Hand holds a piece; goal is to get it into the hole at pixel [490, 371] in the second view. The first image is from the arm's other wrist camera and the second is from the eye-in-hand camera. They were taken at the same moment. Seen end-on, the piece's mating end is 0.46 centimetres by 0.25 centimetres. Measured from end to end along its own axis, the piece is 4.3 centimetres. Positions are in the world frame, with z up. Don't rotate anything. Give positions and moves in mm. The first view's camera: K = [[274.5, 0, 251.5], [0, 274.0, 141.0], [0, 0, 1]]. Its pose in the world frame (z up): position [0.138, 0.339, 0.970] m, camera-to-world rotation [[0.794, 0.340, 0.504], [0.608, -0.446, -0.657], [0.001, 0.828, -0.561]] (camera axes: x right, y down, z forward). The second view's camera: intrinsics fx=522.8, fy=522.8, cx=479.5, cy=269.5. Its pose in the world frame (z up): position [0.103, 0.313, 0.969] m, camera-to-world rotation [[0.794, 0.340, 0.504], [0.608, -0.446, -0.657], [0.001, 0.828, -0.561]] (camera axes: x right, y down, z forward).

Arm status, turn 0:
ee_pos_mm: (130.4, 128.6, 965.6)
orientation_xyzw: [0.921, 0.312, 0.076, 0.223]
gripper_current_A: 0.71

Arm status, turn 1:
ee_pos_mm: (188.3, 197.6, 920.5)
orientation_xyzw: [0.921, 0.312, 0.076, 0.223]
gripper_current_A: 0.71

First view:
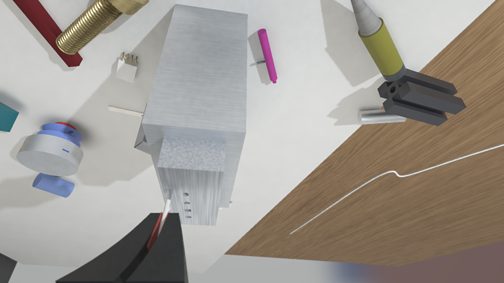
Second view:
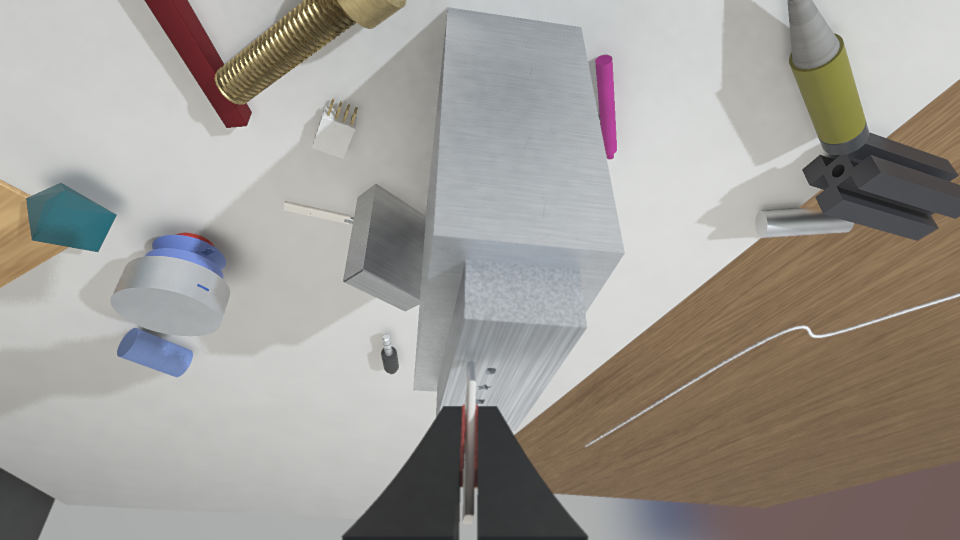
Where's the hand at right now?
(188.3, 197.6, 920.5)
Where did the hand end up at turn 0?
(130.4, 128.6, 965.6)
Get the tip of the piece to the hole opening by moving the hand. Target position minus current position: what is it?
(10.4, -3.7, -2.1)
